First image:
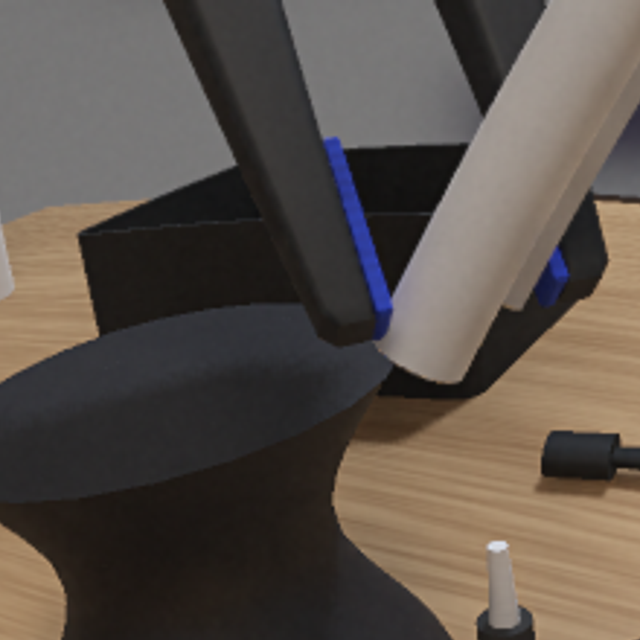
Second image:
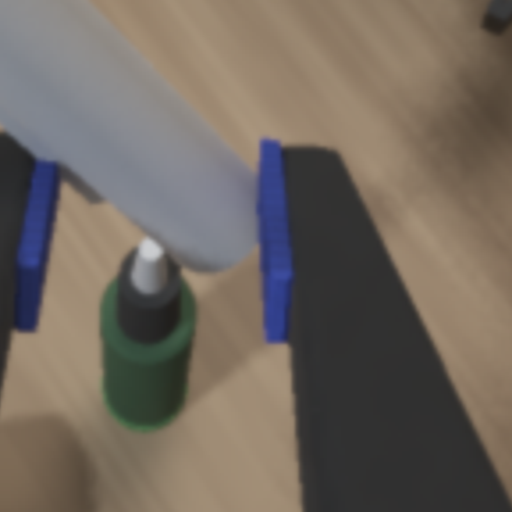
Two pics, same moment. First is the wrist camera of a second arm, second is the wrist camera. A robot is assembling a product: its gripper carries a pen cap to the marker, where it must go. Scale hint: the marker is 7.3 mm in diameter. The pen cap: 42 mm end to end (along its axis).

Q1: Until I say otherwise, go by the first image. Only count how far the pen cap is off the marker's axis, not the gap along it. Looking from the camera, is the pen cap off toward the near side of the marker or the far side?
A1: Far side
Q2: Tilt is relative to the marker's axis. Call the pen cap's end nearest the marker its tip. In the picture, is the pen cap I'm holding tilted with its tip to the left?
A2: Yes
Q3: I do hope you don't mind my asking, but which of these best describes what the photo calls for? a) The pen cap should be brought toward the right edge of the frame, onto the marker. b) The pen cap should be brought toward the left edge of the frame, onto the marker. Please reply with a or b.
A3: a
